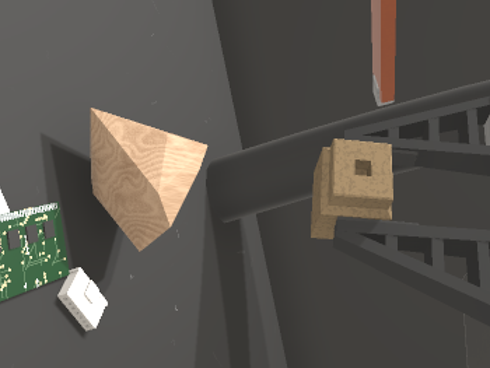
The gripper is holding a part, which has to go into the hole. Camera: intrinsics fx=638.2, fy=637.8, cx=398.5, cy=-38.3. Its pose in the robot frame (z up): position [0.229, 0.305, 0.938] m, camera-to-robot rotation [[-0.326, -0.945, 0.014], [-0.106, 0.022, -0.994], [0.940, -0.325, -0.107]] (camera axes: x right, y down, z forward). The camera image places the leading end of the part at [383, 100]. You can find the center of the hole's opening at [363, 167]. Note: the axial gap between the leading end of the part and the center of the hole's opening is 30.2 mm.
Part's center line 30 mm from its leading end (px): [383, 12]
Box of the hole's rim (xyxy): [355, 159, 371, 176]
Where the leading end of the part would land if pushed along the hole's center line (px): [354, 166]
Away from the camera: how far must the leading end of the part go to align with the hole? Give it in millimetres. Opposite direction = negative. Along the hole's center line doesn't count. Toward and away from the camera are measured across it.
+1
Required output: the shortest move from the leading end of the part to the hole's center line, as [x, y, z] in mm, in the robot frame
[-1.2, -0.7, 2.0]
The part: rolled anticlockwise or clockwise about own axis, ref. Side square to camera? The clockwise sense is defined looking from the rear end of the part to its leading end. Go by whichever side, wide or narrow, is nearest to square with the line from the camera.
Anticlockwise
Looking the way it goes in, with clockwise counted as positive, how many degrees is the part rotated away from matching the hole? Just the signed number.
-13.6
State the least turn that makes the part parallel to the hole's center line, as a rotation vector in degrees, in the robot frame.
[10, -10, 1]
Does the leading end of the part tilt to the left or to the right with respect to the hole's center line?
Right
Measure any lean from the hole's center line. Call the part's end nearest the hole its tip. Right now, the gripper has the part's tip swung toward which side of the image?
Right
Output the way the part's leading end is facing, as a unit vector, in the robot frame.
[-0.66, -0.68, -0.32]
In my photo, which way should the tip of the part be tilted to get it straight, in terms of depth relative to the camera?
Toward the camera
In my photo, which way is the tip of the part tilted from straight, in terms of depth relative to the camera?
Away from the camera
